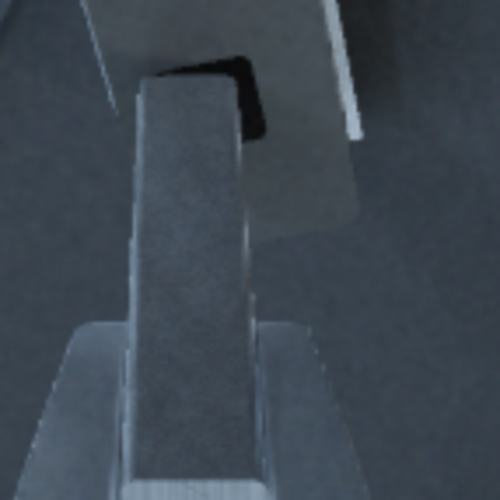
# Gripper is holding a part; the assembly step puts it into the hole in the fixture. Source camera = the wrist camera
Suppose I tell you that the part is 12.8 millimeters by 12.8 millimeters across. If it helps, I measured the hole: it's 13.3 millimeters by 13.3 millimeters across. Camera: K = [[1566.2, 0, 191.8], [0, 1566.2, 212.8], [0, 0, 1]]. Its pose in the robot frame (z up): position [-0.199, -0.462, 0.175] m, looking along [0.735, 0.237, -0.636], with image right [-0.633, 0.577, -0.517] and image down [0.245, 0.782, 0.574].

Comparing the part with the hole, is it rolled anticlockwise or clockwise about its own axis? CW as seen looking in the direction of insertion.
clockwise
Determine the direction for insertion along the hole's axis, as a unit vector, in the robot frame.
[0.47, -0.24, -0.85]
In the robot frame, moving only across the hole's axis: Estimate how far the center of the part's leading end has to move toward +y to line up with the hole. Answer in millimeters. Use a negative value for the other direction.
+1.4
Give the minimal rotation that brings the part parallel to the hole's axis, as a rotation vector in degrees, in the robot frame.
[-2, 3, -2]
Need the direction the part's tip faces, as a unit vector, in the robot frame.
[0.52, -0.20, -0.83]
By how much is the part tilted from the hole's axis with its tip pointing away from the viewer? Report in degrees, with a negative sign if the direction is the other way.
+4
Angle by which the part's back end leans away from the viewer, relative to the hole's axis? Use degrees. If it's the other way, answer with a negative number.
-4
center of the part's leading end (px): (188, 119)
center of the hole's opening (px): (210, 106)
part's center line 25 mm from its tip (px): (189, 214)
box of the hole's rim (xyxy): [151, 53, 269, 156]
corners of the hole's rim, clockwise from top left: (151, 73), (249, 53), (269, 137), (173, 156)
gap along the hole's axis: 2.9 mm
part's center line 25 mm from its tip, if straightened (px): (187, 226)
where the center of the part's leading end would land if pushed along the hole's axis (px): (188, 108)
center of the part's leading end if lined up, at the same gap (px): (211, 116)
